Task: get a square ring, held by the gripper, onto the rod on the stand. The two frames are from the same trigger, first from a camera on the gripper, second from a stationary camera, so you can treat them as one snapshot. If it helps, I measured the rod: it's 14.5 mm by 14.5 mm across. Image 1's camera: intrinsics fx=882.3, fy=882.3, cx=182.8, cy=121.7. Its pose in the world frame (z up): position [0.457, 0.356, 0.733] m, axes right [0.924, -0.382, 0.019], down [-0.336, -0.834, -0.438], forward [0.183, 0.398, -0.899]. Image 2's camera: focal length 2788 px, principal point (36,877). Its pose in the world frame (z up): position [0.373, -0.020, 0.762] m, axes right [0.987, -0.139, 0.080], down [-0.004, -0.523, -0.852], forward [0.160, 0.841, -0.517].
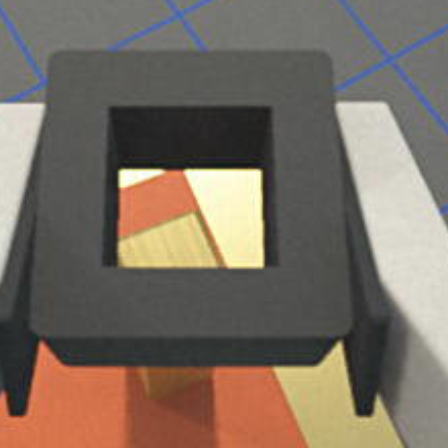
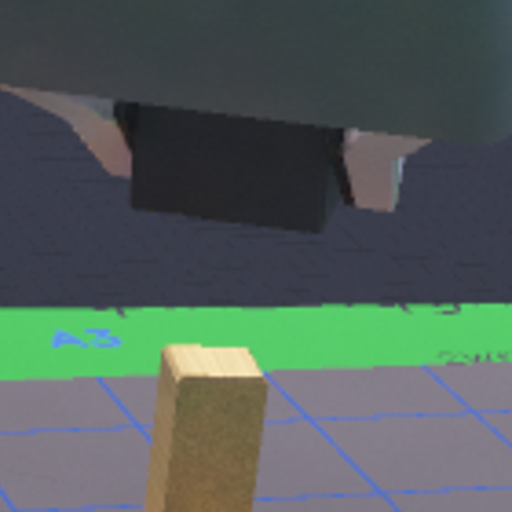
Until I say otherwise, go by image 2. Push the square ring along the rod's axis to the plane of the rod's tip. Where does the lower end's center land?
(220,374)

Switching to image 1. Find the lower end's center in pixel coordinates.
(190,237)

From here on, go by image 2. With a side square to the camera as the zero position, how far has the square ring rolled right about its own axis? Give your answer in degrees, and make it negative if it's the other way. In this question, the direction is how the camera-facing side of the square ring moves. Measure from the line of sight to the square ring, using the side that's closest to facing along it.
-9

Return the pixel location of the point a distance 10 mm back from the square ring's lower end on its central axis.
(248,126)

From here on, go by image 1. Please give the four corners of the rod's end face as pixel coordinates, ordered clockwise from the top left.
(116,243), (194,213), (227,289), (147,321)

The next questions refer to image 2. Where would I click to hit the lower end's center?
(243,191)

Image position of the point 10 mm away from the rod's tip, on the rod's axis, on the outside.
(222,300)

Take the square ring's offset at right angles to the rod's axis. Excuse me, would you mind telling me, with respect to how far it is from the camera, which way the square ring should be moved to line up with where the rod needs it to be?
Farther from the camera

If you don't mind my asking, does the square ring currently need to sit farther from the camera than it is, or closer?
farther

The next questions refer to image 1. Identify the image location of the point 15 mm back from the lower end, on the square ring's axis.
(190,194)

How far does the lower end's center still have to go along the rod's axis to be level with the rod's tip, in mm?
29.4 mm

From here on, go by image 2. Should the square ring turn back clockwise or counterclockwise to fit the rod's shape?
counterclockwise

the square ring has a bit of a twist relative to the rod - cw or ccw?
cw

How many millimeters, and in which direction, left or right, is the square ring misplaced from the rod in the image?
1.2 mm, right

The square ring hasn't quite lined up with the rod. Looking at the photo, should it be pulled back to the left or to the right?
It should be pulled back to the left.

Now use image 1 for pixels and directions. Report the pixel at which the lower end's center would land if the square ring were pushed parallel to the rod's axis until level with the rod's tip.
(185,302)

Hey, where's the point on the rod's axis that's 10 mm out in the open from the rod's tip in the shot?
(171,244)

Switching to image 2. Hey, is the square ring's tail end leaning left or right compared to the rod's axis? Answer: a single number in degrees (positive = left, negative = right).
2

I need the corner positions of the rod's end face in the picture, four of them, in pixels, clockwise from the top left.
(168,345), (246,347), (262,377), (183,375)

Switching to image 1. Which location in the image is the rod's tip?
(171,266)

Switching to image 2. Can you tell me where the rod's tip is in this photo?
(215,361)

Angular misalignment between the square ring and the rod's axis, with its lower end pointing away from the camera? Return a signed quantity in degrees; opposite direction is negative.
2

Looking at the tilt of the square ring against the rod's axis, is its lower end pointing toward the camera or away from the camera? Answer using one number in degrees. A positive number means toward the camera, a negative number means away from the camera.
-2

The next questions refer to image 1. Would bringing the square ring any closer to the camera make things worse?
Yes
